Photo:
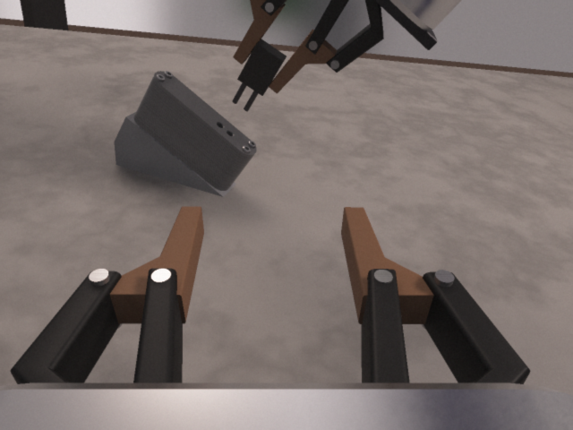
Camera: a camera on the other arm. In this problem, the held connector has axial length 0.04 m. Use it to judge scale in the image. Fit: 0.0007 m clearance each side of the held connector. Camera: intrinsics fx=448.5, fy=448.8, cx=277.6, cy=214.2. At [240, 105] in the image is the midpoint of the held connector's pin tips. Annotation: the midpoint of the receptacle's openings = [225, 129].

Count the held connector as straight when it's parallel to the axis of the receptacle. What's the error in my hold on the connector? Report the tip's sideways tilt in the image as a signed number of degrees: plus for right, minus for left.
3°

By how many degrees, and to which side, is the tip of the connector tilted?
3° to the right

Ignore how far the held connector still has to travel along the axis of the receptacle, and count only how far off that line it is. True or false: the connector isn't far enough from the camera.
True

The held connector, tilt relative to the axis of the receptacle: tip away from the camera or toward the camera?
Away

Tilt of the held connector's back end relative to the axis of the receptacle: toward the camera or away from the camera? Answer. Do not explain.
Toward

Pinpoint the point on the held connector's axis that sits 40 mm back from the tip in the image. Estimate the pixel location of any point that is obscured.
[272, 49]

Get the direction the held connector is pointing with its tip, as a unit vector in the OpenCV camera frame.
[-0.48, 0.60, 0.63]

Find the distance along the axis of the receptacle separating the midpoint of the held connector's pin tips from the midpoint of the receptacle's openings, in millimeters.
21.8 mm

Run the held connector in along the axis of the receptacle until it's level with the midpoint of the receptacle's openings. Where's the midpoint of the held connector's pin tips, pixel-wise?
[223, 131]
